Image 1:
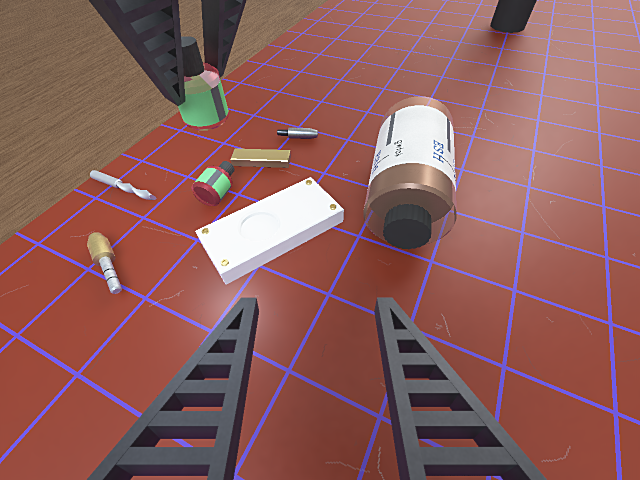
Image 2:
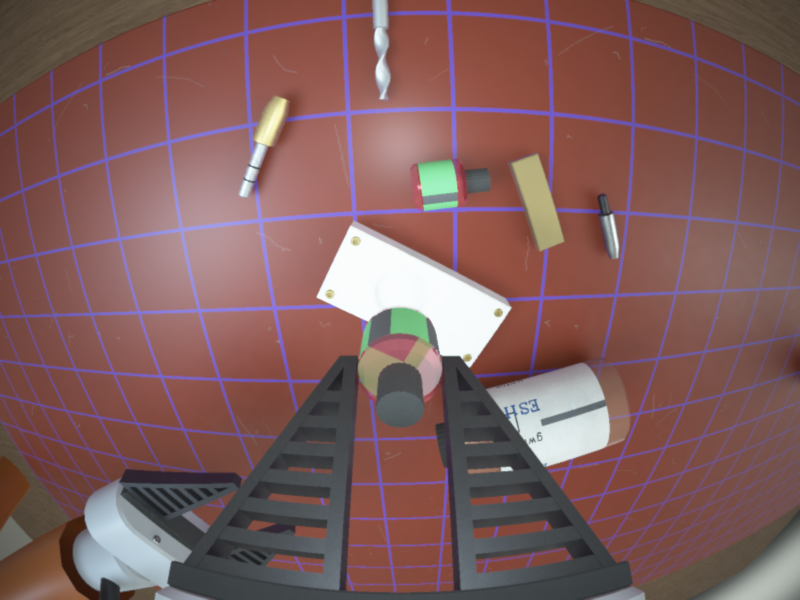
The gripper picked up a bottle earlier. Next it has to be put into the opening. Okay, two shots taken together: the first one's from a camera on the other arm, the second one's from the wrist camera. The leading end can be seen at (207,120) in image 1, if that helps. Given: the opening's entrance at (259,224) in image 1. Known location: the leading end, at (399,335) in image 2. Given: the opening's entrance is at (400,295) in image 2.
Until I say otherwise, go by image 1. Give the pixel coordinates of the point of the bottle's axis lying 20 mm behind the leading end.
(194,80)

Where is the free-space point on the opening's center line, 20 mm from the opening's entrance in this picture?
(253,203)

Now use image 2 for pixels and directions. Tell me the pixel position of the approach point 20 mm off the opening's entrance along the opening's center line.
(400,312)

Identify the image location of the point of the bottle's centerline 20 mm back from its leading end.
(399,371)

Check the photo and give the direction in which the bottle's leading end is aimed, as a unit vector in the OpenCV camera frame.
[0.00, -0.40, 0.92]

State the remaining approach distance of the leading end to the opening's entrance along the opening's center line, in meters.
0.0729 m

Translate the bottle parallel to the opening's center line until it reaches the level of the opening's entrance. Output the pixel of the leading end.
(399,263)

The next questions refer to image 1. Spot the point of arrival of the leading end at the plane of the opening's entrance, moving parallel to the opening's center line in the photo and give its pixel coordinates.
(238,216)

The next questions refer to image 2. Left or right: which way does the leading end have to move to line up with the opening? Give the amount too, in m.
0.0003 m right

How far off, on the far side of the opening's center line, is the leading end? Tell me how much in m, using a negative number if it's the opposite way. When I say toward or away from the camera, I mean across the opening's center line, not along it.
-0.0171

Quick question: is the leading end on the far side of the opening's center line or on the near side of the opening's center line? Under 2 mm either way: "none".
near side

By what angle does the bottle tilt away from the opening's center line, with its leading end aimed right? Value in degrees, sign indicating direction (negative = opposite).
0

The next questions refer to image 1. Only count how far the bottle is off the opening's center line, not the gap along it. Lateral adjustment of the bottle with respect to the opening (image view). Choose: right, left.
Right

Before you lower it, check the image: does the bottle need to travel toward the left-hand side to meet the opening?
No
